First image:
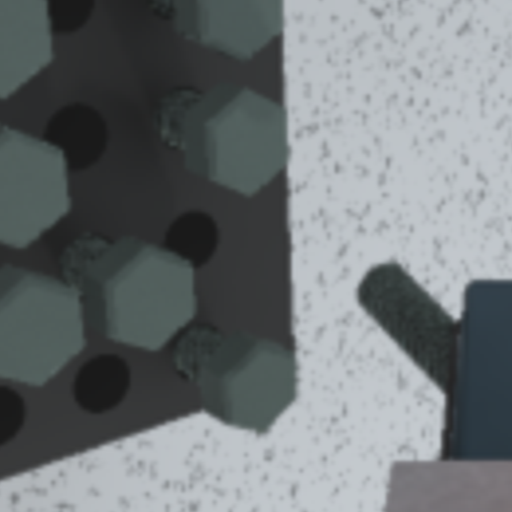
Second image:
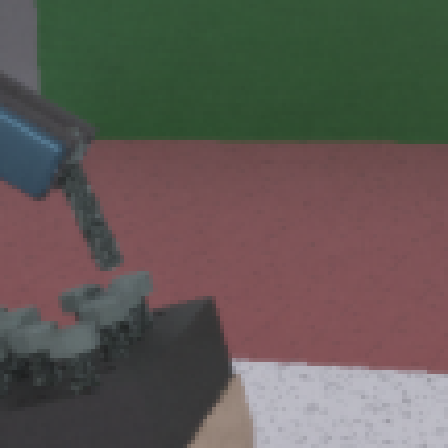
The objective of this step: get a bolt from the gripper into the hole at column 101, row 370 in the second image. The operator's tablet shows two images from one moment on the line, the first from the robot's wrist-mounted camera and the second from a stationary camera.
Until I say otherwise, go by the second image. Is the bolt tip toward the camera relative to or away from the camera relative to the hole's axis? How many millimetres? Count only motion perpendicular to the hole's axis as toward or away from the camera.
4.0 mm toward
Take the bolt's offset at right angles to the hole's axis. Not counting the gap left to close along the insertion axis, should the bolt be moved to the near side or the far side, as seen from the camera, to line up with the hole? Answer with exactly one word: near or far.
far
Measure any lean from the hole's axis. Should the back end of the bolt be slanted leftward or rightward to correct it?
It should be slanted rightward.
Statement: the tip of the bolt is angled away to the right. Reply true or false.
true
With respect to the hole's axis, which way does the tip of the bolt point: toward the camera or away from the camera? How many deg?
15° away
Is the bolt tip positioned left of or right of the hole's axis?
right
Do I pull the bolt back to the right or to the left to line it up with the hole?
left
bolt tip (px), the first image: (379, 284)
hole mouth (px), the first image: (191, 240)
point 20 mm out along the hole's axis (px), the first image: (273, 280)
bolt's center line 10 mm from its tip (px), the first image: (421, 327)
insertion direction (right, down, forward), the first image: [-0.70, -0.32, 0.64]
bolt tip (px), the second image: (112, 264)
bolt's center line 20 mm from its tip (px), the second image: (83, 203)
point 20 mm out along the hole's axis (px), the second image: (82, 302)
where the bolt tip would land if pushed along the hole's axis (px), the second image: (139, 362)
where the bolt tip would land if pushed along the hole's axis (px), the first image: (258, 229)
